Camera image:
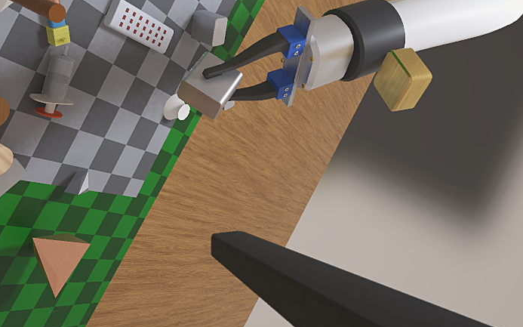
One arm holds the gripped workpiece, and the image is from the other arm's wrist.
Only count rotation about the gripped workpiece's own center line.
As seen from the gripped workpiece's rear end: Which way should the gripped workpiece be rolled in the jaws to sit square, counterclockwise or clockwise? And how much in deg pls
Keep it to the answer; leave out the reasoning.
14 degrees clockwise
